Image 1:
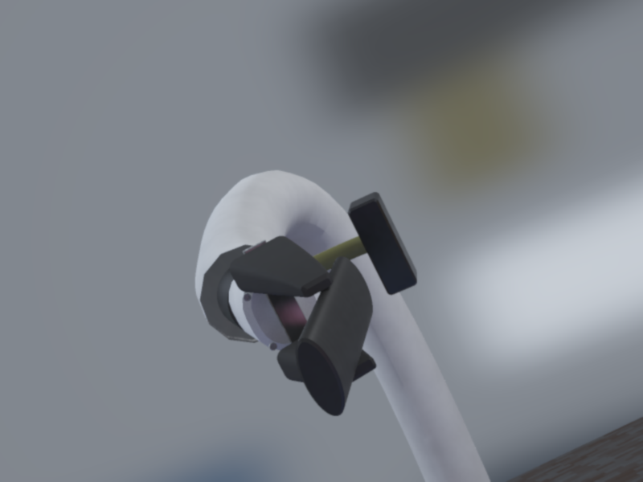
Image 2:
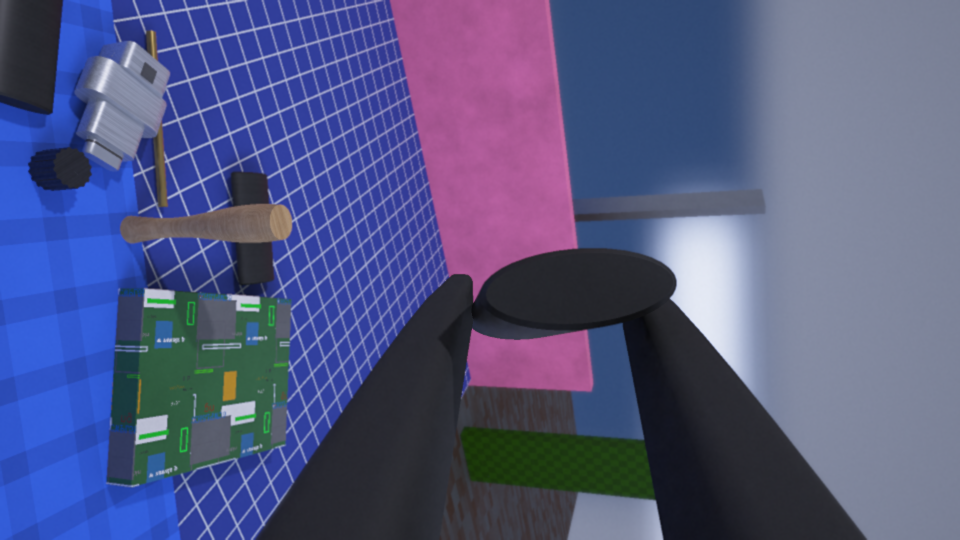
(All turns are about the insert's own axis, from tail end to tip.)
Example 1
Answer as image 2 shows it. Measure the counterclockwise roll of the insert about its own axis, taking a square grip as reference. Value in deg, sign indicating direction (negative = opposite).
+7
